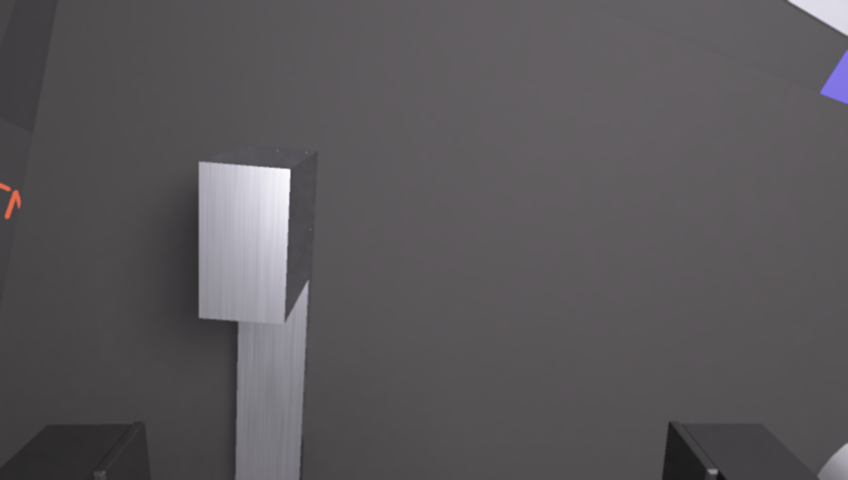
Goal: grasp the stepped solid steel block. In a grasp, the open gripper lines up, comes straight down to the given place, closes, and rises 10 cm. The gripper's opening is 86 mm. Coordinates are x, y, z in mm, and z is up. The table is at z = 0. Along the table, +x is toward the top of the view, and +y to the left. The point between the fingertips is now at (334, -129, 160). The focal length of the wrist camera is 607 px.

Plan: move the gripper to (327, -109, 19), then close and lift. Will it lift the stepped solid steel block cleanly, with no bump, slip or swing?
No
